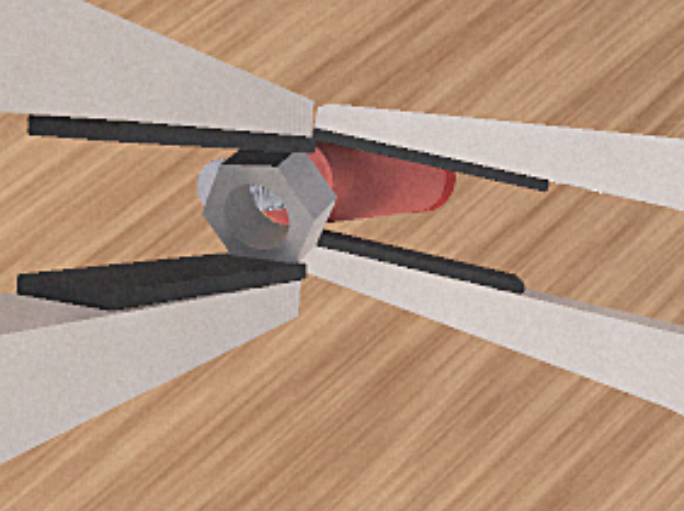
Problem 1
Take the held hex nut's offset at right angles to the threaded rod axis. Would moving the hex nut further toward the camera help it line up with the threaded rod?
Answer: No
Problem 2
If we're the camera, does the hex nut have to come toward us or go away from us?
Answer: away from us
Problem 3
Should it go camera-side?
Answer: No.
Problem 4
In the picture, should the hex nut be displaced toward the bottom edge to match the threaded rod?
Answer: No
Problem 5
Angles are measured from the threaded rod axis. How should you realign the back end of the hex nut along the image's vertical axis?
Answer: Tilt it up
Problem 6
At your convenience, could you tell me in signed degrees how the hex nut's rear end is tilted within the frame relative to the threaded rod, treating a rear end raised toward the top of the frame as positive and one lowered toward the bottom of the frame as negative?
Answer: -22°
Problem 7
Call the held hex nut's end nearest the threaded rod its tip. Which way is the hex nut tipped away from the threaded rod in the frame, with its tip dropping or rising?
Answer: rising
